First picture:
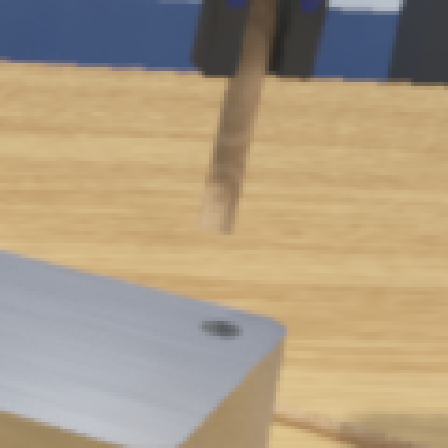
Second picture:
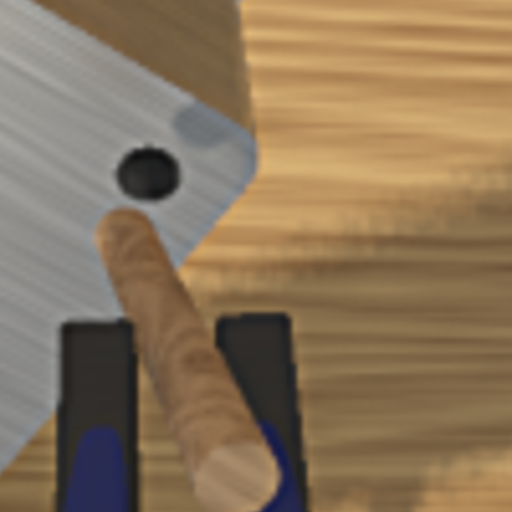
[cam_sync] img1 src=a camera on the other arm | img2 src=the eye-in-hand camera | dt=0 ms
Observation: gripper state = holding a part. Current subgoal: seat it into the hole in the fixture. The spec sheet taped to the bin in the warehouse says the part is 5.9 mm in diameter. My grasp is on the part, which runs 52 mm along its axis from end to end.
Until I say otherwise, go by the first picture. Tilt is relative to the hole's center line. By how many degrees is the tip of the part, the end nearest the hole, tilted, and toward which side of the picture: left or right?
3° to the left
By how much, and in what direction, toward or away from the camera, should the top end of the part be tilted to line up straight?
18° toward the camera
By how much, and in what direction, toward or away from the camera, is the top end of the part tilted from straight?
18° away from the camera
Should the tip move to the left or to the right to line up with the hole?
Right
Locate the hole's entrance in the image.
[221, 328]
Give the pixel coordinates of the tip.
[214, 232]
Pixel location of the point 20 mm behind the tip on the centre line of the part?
[239, 110]
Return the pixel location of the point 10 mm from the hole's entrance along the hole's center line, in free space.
[229, 272]
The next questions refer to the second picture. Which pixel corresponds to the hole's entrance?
[148, 175]
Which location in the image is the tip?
[124, 235]
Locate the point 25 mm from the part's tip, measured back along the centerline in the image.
[168, 331]
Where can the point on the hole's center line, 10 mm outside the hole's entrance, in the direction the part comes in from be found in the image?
[150, 228]
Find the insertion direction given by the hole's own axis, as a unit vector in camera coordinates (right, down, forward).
[0.01, -0.50, 0.86]
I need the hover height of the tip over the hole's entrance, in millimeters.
15.8
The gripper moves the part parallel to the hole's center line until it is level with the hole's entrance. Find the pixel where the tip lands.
[124, 150]
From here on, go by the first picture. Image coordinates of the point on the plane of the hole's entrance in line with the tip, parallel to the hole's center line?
[201, 321]
